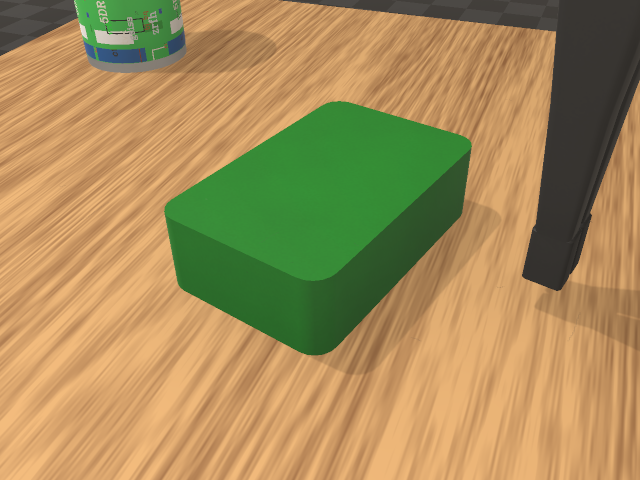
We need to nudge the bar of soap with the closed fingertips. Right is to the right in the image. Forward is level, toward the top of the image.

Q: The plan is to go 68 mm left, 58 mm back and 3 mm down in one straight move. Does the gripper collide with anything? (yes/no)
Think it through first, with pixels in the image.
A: Path of the gripper's tip: (550, 269) to (321, 444)
Height above the table: 10 mm to 7 mm
Nothing is in the way.
Answer: no
